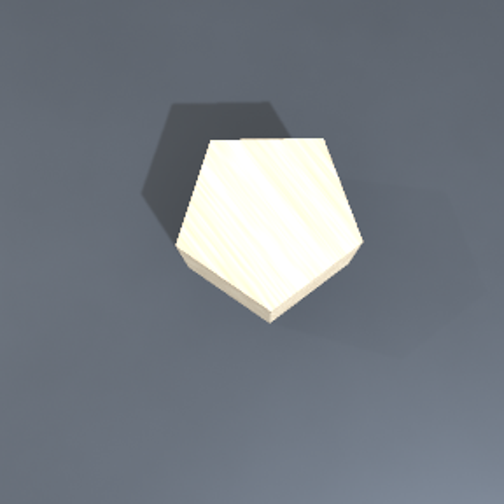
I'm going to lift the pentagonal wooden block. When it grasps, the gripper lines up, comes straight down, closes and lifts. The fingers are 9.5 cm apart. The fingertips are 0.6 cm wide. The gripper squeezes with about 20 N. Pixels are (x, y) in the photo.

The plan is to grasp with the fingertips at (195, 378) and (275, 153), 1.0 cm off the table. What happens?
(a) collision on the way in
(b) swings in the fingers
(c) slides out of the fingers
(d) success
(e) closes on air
d
